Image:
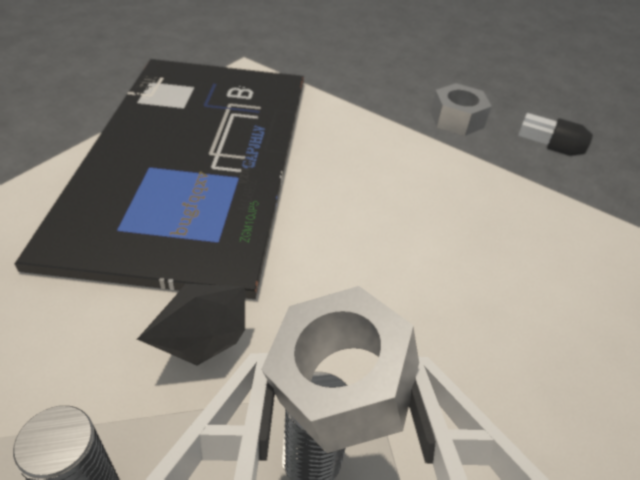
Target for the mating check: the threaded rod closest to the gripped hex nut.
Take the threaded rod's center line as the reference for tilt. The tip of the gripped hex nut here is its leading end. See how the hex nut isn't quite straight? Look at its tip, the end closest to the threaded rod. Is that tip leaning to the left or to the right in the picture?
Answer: Right
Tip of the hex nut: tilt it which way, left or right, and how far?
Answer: 16.1° to the left
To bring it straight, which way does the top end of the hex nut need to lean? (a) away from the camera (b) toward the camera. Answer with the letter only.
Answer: a
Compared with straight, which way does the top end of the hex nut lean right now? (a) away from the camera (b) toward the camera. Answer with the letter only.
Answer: b
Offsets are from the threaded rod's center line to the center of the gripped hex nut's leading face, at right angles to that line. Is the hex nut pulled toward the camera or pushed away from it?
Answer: pulled
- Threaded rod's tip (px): (320, 400)
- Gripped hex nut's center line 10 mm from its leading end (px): (340, 357)
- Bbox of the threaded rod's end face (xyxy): [288, 372, 352, 431]
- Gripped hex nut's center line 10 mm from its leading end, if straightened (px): (355, 356)
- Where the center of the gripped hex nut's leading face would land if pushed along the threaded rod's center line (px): (343, 414)
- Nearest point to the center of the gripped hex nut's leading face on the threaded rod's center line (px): (325, 369)
